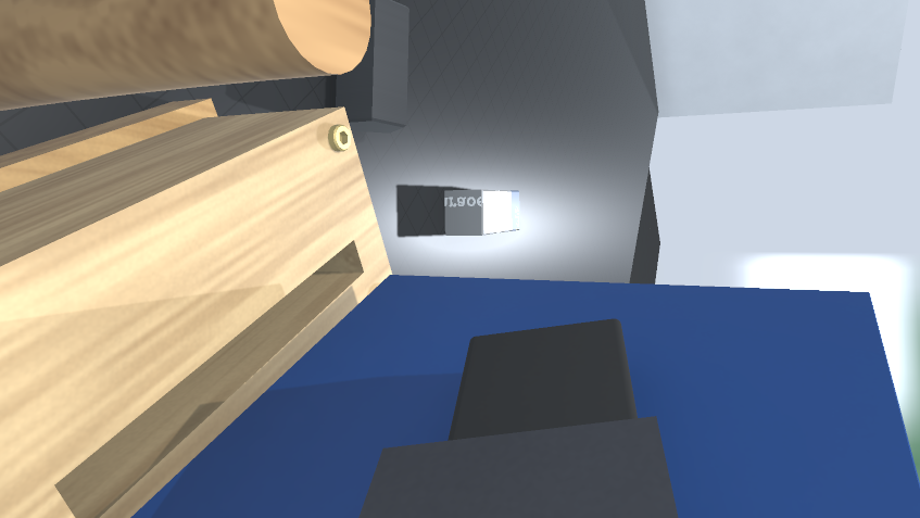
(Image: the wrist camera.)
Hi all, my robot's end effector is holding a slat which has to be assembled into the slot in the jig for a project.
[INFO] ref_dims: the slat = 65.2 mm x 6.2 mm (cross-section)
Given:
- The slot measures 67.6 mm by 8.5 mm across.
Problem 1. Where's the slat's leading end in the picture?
[291, 385]
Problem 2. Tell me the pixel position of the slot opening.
[254, 347]
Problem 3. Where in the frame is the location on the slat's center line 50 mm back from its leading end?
[559, 417]
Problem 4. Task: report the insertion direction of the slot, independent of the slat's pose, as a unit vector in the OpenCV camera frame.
[-0.95, 0.02, 0.31]
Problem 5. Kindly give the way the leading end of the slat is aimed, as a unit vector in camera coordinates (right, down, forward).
[-0.94, 0.01, 0.34]
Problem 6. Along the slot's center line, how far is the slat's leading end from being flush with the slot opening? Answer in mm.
8 mm
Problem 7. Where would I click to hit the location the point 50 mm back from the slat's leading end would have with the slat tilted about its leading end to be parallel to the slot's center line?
[563, 410]
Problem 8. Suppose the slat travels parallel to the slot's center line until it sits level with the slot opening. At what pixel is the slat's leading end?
[254, 381]
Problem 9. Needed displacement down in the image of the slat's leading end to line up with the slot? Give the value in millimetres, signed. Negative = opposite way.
-6
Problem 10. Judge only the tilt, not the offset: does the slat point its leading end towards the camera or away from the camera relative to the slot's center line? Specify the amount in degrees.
away, 2.1°
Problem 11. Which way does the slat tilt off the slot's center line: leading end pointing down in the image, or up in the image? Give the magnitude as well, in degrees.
up, 1.1°
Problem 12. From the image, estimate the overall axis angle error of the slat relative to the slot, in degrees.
2.4°
